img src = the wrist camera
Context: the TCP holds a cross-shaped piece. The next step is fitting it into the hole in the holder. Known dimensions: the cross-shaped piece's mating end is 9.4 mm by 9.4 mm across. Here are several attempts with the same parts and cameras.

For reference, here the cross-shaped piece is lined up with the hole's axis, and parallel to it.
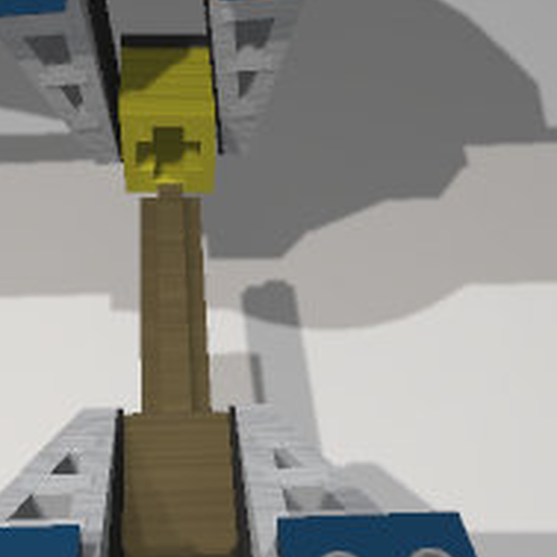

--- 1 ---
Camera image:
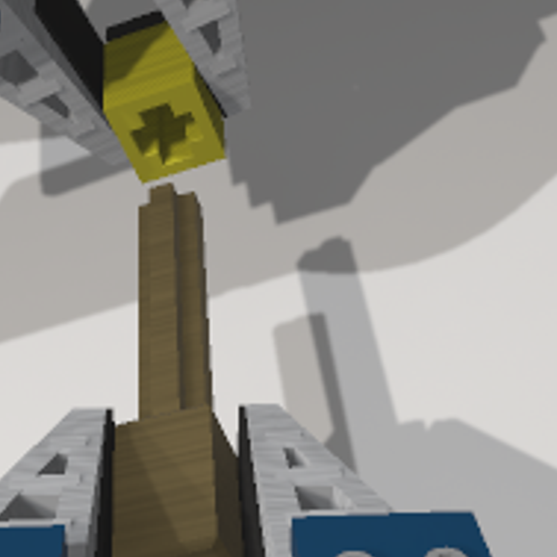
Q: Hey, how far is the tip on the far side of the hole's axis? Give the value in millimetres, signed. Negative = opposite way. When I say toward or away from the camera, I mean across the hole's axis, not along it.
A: +4.5
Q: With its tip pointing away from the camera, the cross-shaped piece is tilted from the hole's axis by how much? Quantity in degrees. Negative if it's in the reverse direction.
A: 0.0
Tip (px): (170, 205)
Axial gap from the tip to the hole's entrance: 11.8 mm

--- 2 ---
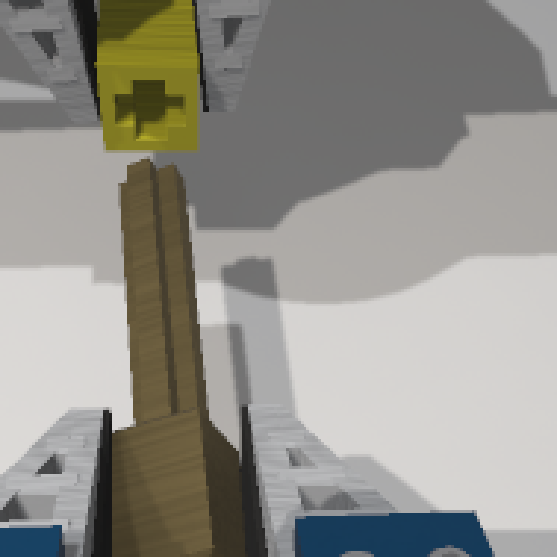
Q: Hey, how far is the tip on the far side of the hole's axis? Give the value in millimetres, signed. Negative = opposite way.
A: +4.4
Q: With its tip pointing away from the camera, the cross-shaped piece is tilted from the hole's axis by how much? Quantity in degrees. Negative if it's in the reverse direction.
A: -6.4
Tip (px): (151, 179)
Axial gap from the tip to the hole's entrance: 11.0 mm

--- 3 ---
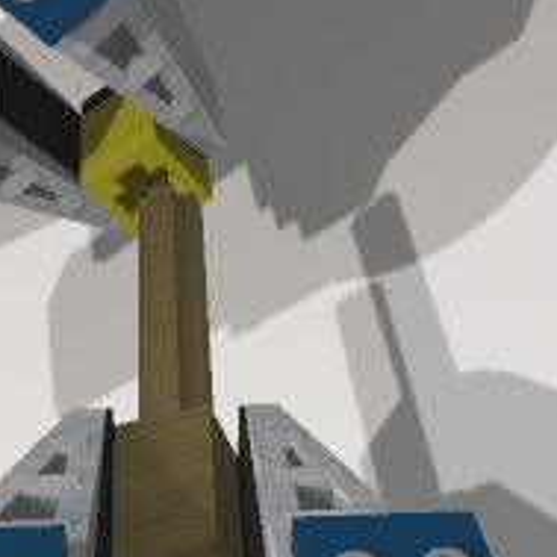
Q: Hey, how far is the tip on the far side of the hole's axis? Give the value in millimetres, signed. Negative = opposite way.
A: -2.2
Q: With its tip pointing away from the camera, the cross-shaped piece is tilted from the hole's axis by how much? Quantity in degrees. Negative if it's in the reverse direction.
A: -1.3
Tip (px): (170, 205)
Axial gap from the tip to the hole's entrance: 6.2 mm

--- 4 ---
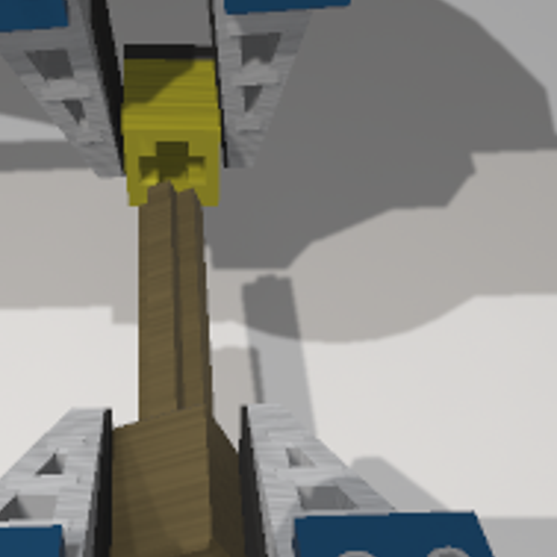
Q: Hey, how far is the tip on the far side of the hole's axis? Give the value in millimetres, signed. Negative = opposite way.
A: +0.2
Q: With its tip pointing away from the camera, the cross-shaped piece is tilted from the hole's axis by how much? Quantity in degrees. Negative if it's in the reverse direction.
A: 0.0
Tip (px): (170, 203)
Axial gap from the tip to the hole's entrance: 7.8 mm

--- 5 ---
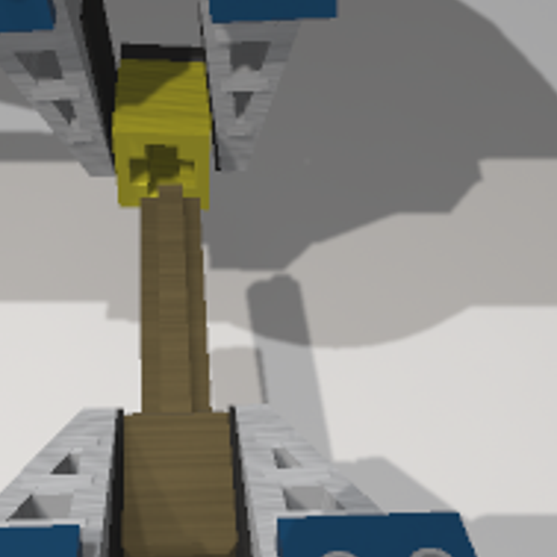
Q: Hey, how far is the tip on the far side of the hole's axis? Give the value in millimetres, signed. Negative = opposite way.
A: 0.0
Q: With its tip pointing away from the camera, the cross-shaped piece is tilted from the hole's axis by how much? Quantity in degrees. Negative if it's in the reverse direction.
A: +1.9
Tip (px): (170, 205)
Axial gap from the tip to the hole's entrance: 7.6 mm

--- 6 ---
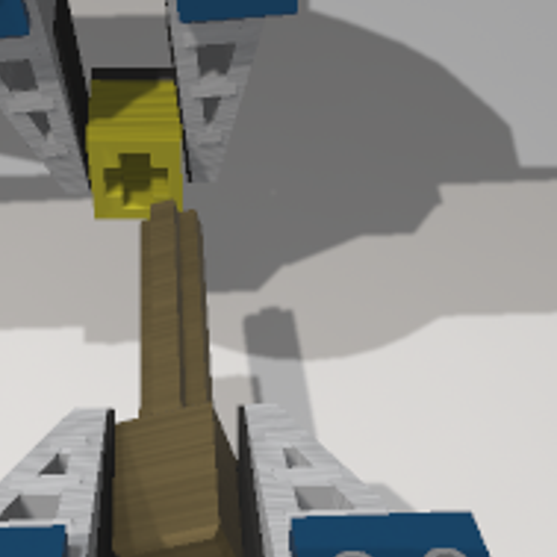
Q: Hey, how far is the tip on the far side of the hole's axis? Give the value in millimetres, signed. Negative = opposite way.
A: +0.1
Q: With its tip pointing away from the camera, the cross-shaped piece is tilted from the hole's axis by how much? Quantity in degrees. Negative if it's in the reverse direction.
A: 0.0
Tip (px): (171, 222)
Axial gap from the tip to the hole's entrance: 10.9 mm

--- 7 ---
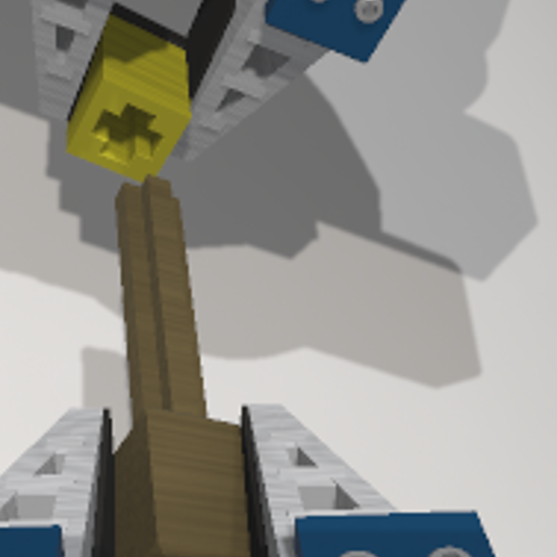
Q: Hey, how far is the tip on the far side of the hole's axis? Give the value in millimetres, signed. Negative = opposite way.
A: +1.5
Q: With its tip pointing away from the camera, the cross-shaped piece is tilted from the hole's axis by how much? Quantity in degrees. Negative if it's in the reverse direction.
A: -1.5
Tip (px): (147, 196)
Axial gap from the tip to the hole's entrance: 13.1 mm
